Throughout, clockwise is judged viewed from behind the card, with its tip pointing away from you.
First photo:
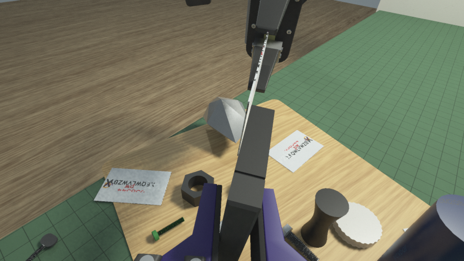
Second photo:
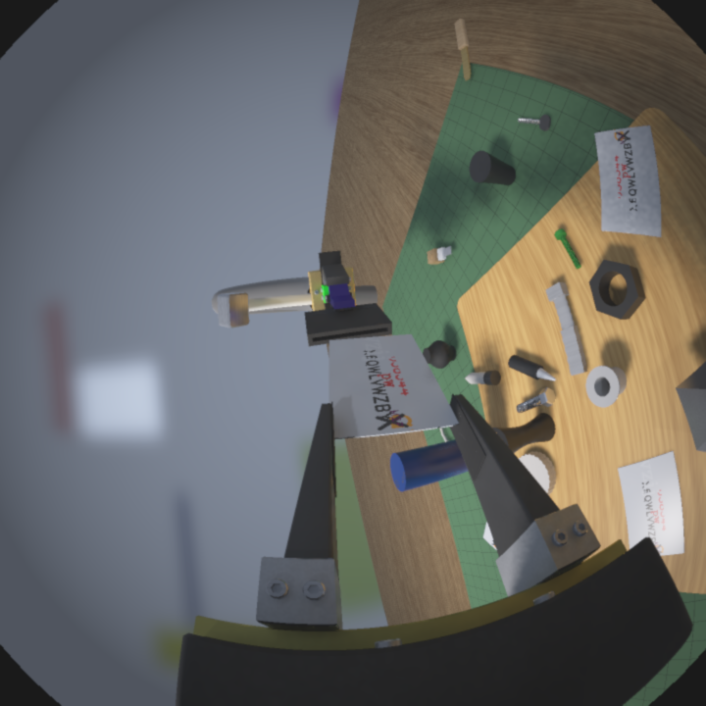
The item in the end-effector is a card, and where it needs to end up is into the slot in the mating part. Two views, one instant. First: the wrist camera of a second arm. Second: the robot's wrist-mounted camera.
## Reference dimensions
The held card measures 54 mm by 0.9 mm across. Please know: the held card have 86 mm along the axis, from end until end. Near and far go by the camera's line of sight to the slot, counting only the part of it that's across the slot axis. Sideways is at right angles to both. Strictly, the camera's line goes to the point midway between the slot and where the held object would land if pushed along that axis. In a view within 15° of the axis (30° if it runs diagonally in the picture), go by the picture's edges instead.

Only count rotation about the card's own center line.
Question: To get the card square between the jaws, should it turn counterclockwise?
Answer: no
